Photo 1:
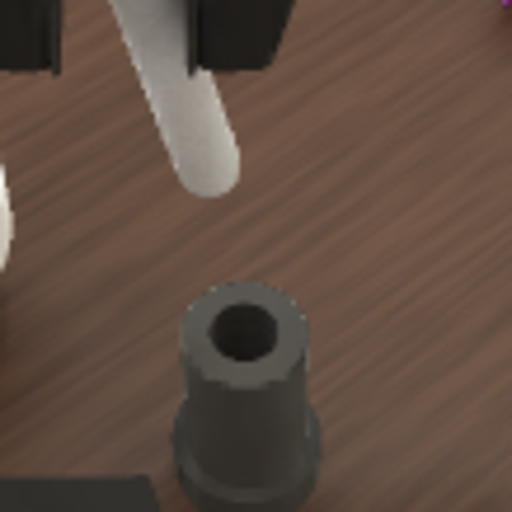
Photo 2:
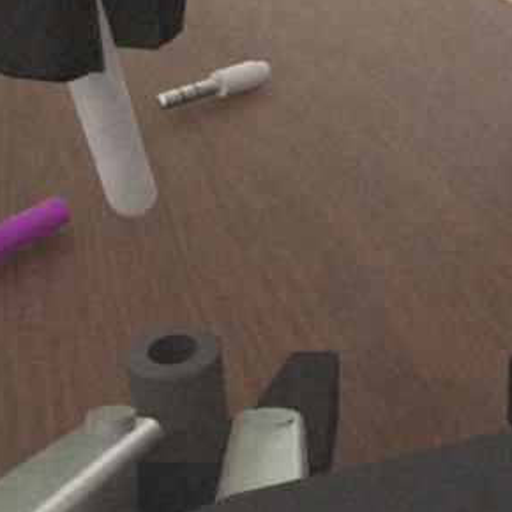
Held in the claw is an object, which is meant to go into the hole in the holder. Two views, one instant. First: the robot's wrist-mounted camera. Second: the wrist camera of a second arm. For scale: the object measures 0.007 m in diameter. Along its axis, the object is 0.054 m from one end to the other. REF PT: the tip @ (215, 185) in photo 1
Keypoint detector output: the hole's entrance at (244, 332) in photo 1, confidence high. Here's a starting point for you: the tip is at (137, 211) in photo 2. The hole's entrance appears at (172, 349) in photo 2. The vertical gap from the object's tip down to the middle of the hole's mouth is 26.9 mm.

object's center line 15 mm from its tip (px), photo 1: (181, 92)
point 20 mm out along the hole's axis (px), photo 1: (242, 229)
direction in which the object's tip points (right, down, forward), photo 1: [0.27, 0.70, 0.66]
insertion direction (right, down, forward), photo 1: [0.07, 0.72, 0.69]
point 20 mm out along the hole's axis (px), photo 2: (157, 244)
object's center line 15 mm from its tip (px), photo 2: (109, 123)
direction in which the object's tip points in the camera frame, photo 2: [0.09, 0.75, 0.66]
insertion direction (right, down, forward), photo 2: [0.02, 0.86, 0.50]
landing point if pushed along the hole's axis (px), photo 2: (160, 358)
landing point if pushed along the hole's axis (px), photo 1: (221, 327)
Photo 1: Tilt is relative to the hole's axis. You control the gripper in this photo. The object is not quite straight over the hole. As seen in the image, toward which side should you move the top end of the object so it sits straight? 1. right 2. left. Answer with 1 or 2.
1
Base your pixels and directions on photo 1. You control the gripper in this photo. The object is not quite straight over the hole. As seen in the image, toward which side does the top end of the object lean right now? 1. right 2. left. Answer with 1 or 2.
2
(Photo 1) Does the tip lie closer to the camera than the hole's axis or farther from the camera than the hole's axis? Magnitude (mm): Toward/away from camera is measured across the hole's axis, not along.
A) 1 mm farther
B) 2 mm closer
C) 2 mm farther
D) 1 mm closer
A
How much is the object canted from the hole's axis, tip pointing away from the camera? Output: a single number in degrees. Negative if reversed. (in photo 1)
0
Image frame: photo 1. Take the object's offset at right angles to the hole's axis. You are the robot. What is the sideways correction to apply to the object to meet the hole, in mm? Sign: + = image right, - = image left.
+3 mm
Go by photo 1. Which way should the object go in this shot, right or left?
It should go right.
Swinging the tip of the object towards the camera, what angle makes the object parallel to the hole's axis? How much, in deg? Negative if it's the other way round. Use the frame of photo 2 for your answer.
10
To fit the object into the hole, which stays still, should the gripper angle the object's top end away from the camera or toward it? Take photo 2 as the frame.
Angle the top end 10 degrees away from the camera.
